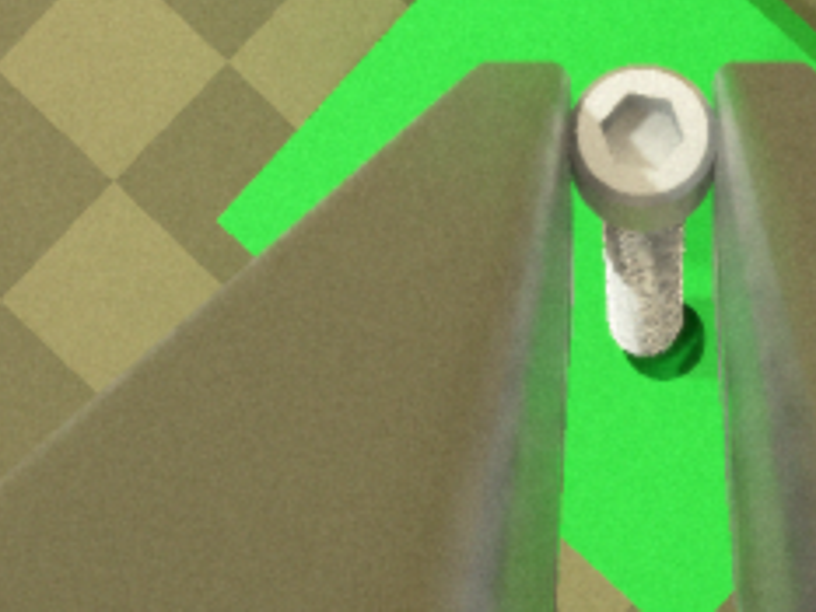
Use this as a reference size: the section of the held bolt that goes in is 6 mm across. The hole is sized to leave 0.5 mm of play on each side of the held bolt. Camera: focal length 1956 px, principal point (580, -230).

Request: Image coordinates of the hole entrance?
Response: (663, 338)
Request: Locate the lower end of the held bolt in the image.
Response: (644, 321)
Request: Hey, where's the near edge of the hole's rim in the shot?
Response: (662, 296)
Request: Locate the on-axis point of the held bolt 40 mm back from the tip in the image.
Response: (642, 159)
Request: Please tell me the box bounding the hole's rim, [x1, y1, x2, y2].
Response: [621, 296, 705, 380]
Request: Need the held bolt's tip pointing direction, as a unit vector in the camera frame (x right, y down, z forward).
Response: [0.03, 0.50, 0.86]
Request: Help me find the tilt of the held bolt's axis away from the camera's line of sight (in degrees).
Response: 14°
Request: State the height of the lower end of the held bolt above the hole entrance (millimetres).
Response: 3.9 mm
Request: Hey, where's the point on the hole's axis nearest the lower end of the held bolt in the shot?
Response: (664, 352)
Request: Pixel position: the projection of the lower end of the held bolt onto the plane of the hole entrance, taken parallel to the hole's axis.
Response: (644, 307)
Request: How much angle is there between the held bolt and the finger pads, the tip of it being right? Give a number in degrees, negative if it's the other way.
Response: 0
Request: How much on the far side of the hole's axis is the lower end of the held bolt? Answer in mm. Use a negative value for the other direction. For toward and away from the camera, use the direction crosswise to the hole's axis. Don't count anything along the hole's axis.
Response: -2.7
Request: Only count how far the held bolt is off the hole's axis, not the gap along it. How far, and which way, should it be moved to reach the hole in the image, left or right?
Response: 1.5 mm right
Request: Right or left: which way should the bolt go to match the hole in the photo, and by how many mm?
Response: Right, 1.5 mm
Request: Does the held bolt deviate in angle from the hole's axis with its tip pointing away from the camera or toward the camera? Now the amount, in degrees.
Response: away, 31°
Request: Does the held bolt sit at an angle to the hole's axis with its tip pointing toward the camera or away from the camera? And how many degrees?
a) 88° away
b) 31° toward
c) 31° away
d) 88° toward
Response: c
